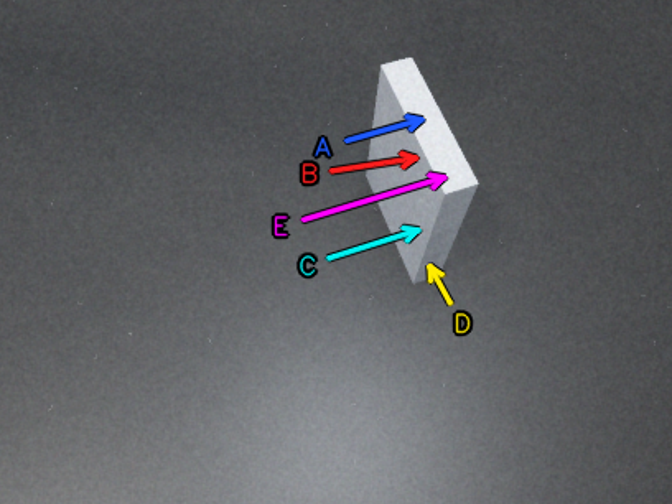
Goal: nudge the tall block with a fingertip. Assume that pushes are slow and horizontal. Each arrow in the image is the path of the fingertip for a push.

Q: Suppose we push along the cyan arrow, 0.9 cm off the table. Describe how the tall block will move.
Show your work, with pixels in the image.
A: The push goes from (328, 258) to (417, 230).
In the image, it goes mostly right.
The center of mass is at (412, 178). Projected to the push's height, it's at (403, 215).
The push's line passes below the center of mass.
Pushing right, below the center of mass, turns it counterclockwise.
Answer: It slides, and turns counterclockwise by about 25° (seen from above).
